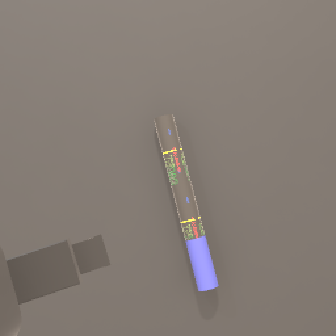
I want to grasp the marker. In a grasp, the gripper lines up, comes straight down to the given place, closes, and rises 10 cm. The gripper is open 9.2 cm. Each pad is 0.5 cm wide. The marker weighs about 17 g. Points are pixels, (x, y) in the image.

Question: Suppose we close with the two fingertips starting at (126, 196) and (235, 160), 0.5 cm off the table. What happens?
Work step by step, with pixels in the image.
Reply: Way in: clear.
The fingers overlap it by 1.1 cm from their tips.
Width at the pads: 1.5 cm
Once gripped, the pads press on it head-on.
Weight: about 17 g
Center of mass: (185, 201), 1.9 cm horizontally from the middle of where it's gripped
The pads can hold that.
Answer: It's held firmly, and lifts cleanly.
